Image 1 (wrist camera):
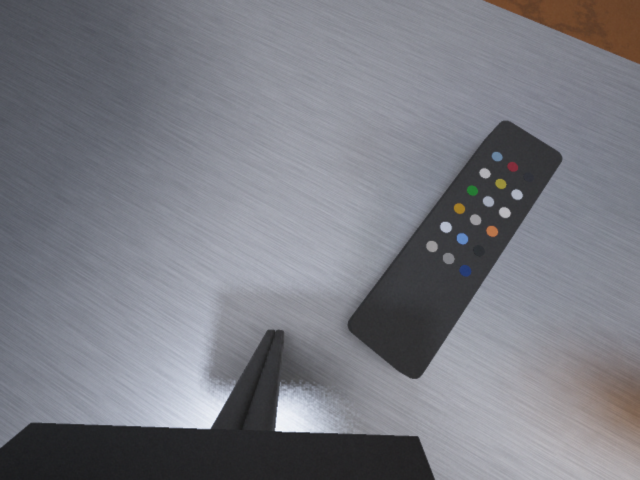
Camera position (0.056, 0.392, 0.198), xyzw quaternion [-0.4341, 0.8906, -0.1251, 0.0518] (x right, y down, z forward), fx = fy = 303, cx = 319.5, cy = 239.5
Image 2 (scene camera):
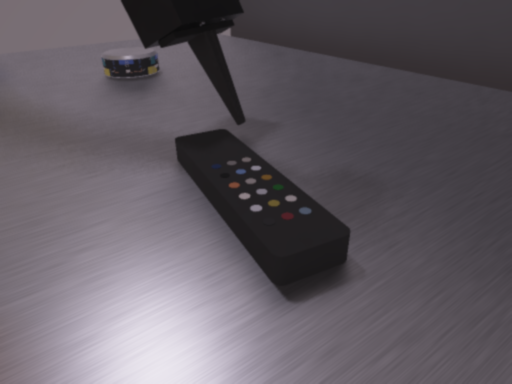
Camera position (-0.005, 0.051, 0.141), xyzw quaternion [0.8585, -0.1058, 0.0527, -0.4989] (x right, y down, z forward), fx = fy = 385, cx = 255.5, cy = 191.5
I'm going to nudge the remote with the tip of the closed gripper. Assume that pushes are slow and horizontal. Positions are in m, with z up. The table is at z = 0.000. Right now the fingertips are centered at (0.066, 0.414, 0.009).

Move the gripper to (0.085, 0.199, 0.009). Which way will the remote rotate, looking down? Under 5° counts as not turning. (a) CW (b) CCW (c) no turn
c
